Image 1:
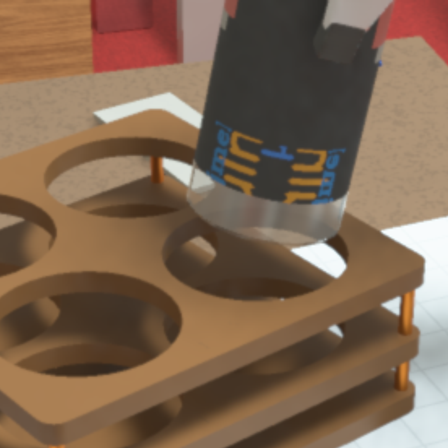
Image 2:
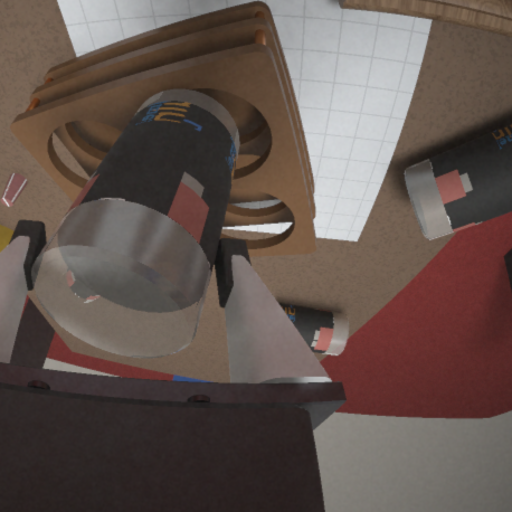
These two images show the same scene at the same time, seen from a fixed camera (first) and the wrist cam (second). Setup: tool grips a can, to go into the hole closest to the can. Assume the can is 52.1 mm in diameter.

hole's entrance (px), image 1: [255, 252]
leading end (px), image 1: [262, 215]
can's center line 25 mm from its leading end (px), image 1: [277, 144]
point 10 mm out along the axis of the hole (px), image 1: [255, 225]
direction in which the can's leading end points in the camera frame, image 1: [-0.20, 0.85, 0.49]
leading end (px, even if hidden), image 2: [185, 137]
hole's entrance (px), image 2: [210, 139]
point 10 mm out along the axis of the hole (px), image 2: [207, 153]
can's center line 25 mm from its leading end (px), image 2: [173, 165]
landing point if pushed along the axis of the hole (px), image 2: [188, 127]
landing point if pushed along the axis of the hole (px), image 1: [262, 234]

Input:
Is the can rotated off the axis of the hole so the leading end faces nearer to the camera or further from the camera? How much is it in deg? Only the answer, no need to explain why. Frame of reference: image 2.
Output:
further, 12°

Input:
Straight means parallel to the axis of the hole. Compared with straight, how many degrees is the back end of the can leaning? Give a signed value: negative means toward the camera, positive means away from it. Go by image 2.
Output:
-12°

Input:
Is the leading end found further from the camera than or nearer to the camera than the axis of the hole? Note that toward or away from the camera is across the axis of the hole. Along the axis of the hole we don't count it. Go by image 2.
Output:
nearer

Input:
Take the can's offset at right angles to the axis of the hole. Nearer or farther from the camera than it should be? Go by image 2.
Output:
nearer

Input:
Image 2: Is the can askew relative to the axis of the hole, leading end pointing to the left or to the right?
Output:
right

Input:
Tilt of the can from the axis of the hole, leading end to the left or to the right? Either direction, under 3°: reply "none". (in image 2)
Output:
right
